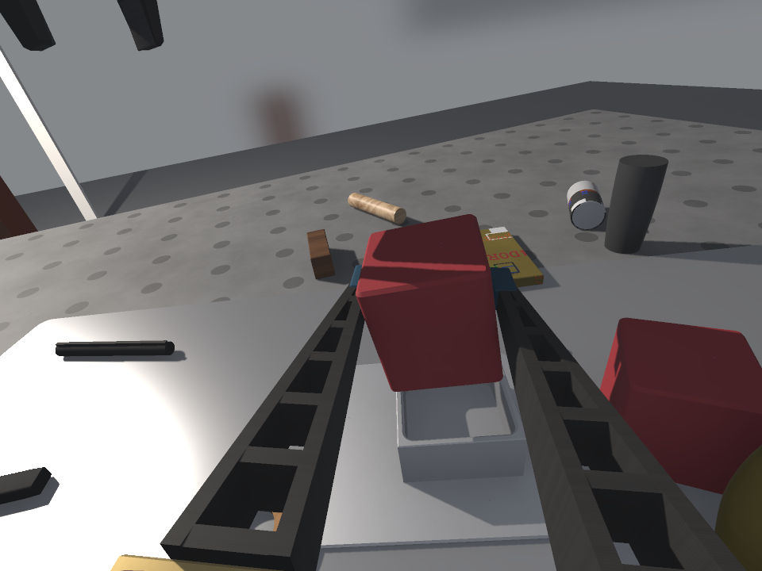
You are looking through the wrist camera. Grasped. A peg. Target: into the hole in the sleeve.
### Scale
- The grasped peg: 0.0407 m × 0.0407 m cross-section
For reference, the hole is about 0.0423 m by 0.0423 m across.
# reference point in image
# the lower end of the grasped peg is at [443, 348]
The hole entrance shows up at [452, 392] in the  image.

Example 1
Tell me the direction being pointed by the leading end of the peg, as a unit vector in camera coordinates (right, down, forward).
[0.26, 0.80, 0.55]
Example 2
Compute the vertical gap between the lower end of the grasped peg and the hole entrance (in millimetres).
22.6
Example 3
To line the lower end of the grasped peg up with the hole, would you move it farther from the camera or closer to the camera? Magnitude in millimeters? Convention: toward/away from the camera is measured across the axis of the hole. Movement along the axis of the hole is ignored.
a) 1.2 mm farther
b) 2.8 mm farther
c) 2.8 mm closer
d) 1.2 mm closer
c
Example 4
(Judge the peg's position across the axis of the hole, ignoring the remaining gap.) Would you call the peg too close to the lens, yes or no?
No
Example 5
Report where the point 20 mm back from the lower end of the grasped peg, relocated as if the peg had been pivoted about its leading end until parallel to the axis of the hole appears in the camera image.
[441, 308]
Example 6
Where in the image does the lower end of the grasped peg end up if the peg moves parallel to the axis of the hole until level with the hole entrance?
[445, 387]
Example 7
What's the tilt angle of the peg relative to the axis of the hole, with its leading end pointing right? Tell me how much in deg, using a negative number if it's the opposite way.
7
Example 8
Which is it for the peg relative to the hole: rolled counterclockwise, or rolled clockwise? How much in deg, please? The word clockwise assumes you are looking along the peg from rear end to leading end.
5 degrees clockwise
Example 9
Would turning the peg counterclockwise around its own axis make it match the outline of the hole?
yes
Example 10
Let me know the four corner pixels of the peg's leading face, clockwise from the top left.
[399, 323], [485, 311], [500, 381], [393, 391]
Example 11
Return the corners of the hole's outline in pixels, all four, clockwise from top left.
[401, 360], [491, 353], [517, 432], [405, 439]
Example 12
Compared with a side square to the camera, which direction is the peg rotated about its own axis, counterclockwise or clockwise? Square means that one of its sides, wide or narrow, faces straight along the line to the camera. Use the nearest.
clockwise
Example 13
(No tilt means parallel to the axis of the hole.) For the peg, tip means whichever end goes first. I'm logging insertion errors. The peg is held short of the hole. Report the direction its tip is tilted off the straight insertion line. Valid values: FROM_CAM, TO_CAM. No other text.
FROM_CAM
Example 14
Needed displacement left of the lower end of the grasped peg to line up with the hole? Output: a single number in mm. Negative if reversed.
-3.1
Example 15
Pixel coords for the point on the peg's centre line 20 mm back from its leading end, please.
[434, 310]
